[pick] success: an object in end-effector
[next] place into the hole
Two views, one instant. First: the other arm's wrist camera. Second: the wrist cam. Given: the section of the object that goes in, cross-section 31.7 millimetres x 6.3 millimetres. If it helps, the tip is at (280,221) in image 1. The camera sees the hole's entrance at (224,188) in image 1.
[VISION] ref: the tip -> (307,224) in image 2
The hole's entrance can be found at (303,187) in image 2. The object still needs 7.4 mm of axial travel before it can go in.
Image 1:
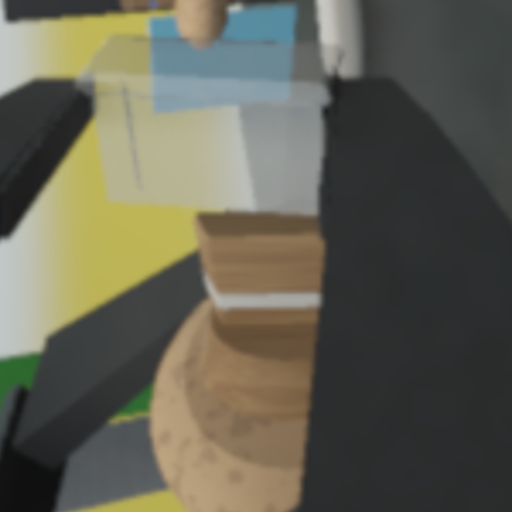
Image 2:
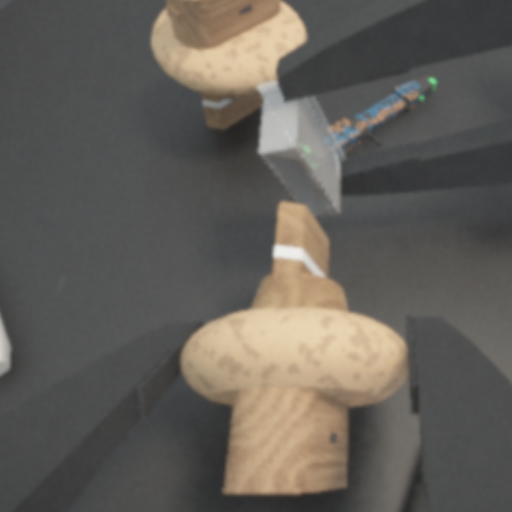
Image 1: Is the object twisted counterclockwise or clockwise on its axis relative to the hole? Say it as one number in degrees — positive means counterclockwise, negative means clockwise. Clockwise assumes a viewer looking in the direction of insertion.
-4
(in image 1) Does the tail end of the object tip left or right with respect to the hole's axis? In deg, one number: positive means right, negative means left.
4
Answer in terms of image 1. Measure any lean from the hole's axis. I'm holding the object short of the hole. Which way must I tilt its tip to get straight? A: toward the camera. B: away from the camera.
B
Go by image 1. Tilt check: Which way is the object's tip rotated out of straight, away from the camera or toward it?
The tip is rotated 2° toward the camera.
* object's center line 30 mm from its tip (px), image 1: (302,349)
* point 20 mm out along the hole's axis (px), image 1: (234,284)
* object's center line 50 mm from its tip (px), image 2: (296,411)
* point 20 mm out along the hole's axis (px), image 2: (301,250)
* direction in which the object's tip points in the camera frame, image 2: [-0.01, -0.88, 0.47]
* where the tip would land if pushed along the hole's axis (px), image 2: (308,203)
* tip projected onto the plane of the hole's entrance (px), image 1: (277,185)
